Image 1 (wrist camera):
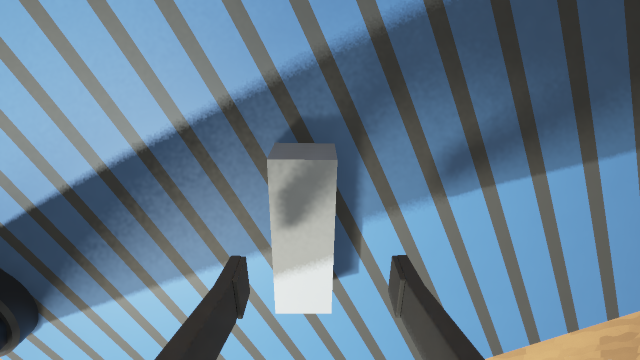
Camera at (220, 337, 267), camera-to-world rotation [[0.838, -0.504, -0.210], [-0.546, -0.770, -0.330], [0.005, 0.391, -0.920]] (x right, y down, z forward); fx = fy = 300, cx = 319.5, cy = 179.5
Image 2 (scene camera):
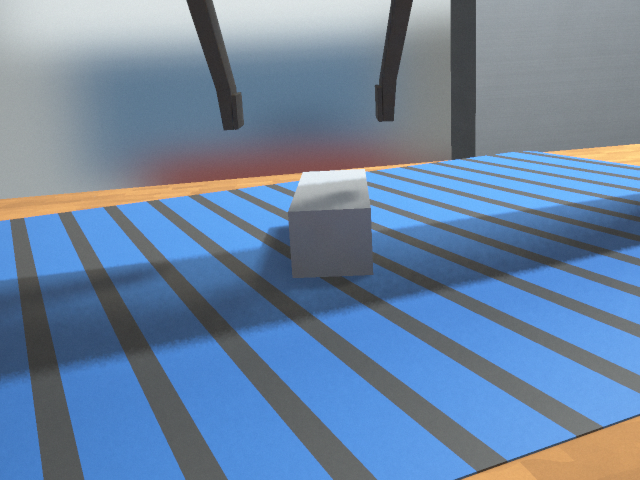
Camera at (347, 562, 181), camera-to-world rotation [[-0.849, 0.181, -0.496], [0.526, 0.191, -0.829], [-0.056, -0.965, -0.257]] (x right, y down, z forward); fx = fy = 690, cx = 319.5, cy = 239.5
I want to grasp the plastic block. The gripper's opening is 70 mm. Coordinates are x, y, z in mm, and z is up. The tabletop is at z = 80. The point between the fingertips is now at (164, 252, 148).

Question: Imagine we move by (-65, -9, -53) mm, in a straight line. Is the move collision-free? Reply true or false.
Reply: false
